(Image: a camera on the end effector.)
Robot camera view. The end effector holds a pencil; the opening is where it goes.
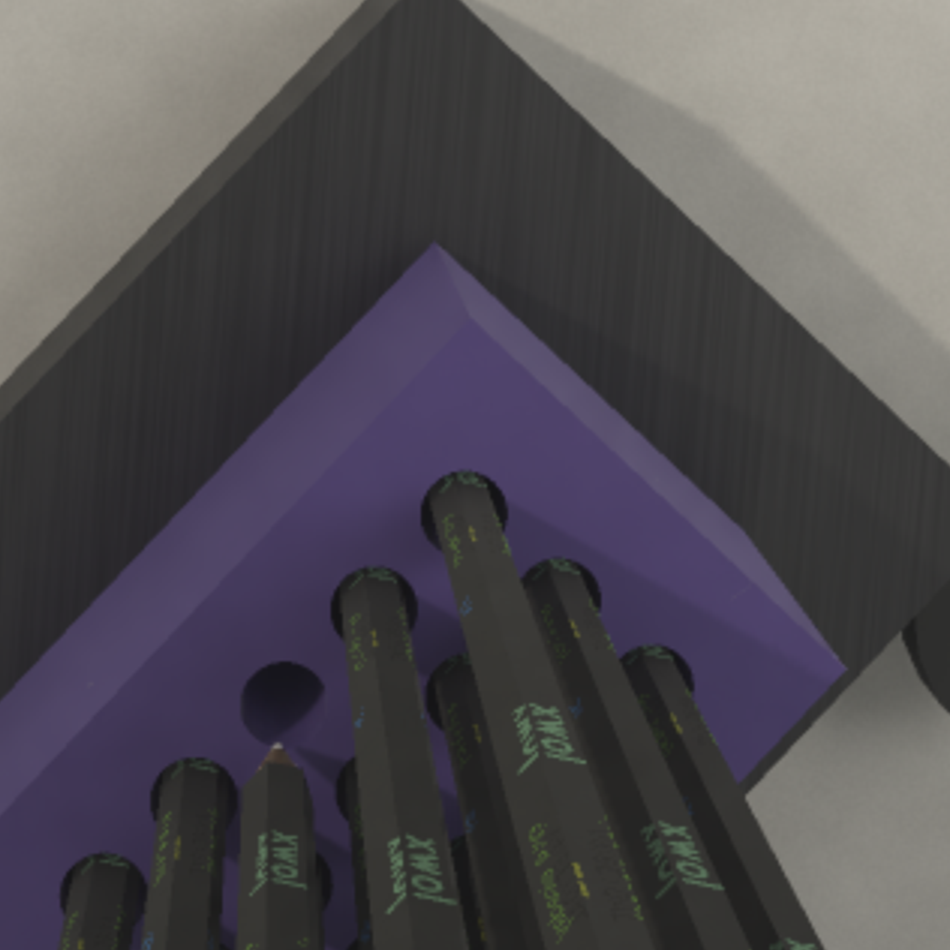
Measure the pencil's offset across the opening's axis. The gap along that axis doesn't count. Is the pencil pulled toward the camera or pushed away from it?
pushed

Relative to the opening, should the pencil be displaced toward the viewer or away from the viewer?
Toward the viewer

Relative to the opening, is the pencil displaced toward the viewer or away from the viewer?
Away from the viewer

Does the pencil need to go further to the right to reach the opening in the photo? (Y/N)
Y

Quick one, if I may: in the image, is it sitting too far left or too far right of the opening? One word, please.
left
